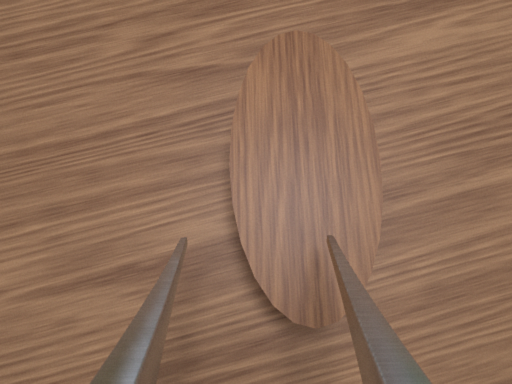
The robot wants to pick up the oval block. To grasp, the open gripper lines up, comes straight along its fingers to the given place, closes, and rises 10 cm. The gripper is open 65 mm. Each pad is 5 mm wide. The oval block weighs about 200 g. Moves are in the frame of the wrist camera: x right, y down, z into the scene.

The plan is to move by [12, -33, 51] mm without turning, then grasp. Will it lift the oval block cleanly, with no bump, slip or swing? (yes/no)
no

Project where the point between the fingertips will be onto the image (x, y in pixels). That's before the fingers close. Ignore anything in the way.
[276, 174]

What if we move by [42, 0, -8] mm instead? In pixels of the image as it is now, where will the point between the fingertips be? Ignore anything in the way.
[352, 241]

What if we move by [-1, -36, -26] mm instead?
[254, 156]
